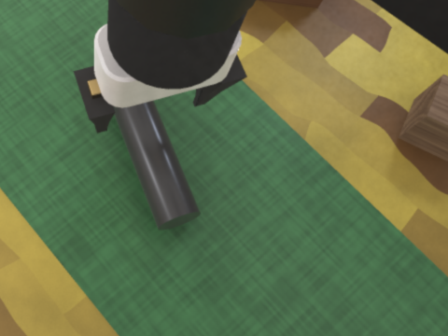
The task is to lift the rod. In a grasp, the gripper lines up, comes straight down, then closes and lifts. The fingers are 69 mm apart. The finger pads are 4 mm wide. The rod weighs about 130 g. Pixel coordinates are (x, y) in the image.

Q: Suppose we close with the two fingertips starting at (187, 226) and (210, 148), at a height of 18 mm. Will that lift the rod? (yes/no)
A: no
